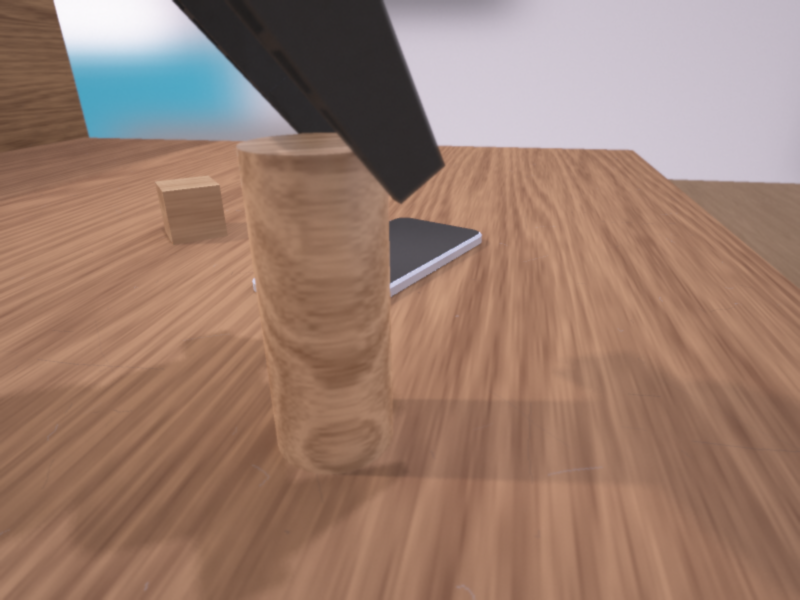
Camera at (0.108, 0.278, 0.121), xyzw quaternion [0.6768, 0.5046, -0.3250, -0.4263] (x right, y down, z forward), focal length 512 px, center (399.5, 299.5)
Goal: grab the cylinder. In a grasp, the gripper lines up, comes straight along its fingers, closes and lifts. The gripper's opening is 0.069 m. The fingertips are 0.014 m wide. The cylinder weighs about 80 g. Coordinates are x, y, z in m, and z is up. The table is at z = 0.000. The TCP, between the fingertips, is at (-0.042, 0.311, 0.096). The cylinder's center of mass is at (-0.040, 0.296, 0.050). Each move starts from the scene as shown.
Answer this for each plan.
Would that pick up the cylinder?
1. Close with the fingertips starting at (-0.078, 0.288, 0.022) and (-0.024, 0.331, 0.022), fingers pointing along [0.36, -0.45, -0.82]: No.
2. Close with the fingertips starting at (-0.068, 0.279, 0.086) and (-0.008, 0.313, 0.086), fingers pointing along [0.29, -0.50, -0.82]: Yes.
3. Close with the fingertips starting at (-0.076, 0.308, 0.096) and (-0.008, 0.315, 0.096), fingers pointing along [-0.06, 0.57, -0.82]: Yes.
